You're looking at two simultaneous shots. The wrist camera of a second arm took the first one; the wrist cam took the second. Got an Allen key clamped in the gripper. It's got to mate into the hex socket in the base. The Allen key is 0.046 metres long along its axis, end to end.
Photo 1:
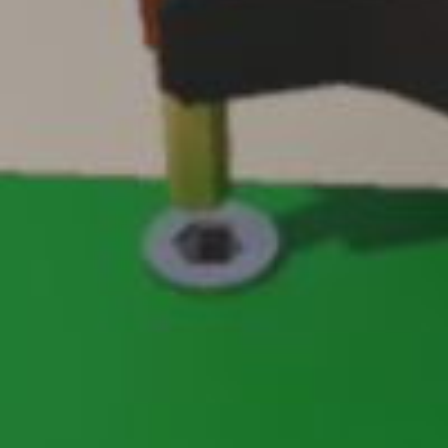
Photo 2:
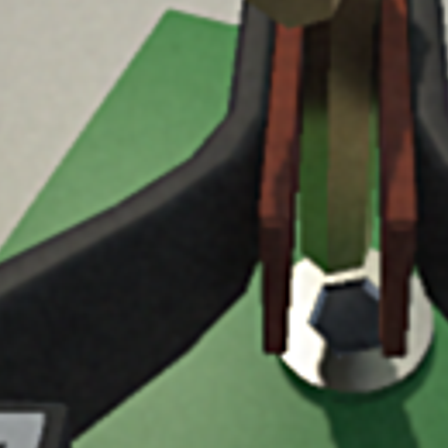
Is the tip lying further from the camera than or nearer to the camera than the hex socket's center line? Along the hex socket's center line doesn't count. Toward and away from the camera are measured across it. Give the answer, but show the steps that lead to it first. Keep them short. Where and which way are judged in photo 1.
Photo 1: tip at (200, 197), hex socket at (210, 242)
Photo 2: tip at (336, 248), hex socket at (352, 315)
Let g be the gap along the axis, d the offset away from photo 1's camera, and s the offset to the right in photo 1
s ≈ -0.9 mm
In photo 1 it looks 4.9 mm out along the axis: 0.78 g + 0.63 d = 4.9
In photo 2 it looks -1.7 mm across the axis (right is positive): 0.99 d - 0.13 s = -1.7
Solving: g = 7.8 mm, d = -1.8 mm
Final answer: Nearer
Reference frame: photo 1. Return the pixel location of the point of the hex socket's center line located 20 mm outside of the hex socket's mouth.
(202, 94)
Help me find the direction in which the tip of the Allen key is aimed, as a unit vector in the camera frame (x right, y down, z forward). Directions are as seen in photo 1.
[0.01, 0.75, 0.66]
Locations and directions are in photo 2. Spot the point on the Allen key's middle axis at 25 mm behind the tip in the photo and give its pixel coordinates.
(341, 41)
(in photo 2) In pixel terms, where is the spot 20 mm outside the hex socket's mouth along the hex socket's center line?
(357, 162)
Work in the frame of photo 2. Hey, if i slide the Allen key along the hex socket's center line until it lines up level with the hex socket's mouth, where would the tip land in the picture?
(335, 304)
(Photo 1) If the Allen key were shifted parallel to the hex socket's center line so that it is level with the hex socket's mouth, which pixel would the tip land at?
(203, 252)
